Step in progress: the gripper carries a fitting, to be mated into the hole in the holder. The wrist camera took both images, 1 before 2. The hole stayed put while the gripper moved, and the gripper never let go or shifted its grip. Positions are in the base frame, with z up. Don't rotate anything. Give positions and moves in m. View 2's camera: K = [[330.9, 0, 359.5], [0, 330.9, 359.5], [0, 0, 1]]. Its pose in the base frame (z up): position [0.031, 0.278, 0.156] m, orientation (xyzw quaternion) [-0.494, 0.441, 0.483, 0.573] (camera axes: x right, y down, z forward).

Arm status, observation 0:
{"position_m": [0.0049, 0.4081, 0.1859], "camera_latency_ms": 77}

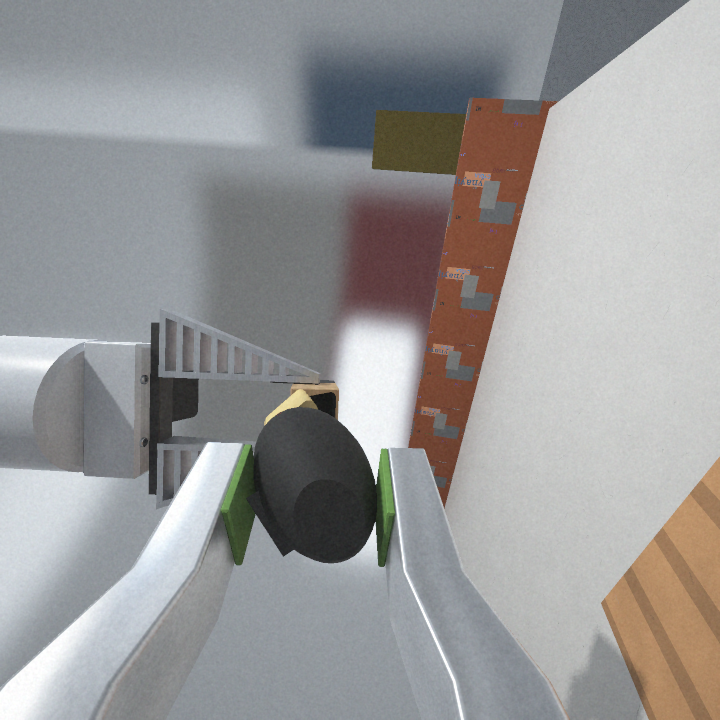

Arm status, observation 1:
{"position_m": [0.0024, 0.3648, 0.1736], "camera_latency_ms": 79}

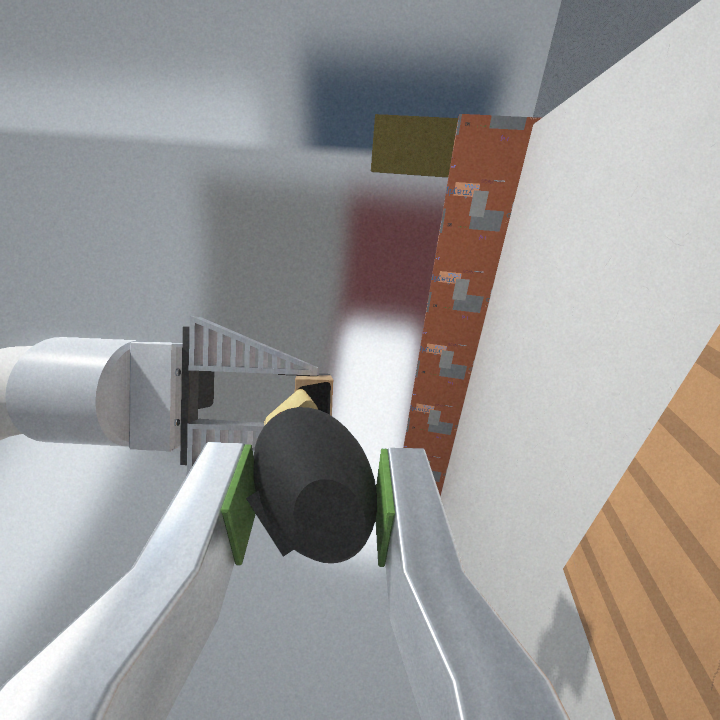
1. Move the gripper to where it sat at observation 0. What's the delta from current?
[0.0025, 0.0433, 0.0123]
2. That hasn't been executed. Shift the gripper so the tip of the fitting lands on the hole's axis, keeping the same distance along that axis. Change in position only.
[-0.0023, 0.0020, -0.0066]
